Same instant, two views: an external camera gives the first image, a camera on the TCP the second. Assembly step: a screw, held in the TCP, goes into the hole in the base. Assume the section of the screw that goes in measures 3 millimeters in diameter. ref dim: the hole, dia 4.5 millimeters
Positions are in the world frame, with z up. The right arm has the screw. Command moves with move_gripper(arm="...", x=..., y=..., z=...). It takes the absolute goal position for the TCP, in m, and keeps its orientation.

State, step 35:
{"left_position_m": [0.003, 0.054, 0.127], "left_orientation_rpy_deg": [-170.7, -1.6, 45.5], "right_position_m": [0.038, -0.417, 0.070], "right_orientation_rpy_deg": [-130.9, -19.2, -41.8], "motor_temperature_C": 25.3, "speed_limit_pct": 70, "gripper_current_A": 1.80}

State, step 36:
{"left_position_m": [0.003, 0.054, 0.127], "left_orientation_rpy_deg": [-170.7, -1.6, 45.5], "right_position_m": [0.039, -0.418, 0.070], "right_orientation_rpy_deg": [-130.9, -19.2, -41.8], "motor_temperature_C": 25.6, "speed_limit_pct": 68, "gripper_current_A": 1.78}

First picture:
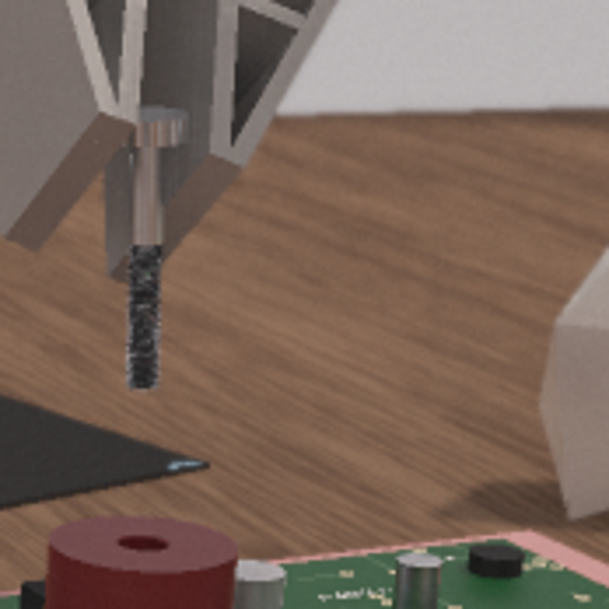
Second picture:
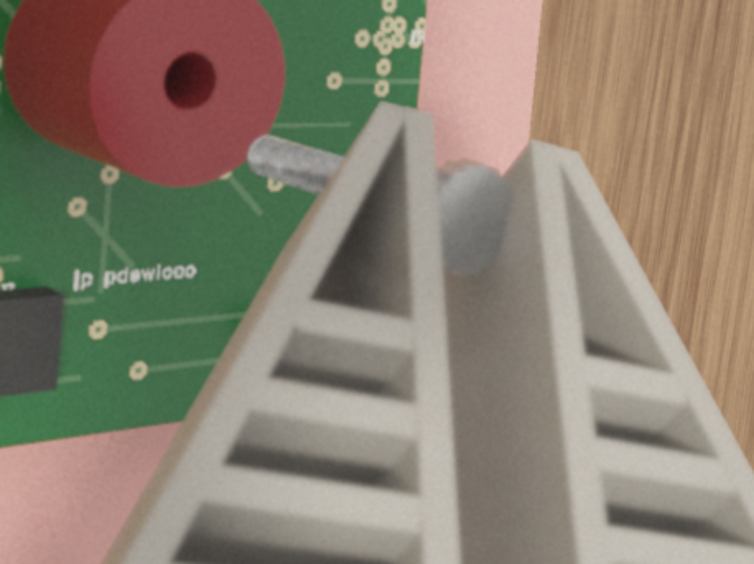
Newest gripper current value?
1.78 A
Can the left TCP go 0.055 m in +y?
move_gripper(arm="left", x=0.003, y=0.109, z=0.127)
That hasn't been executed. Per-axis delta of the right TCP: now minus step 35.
[0.001, -0.001, 0.000]
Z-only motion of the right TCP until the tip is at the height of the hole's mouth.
move_gripper(arm="right", x=0.039, y=-0.418, z=0.057)
